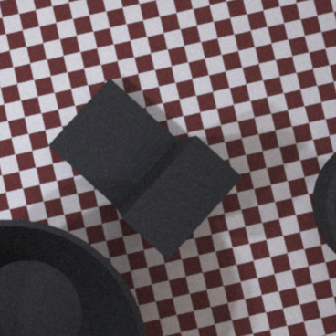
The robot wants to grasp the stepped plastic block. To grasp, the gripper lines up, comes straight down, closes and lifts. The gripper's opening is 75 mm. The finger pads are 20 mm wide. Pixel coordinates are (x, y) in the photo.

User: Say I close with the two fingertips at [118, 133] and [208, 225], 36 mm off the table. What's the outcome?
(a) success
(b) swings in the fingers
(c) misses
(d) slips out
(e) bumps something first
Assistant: a
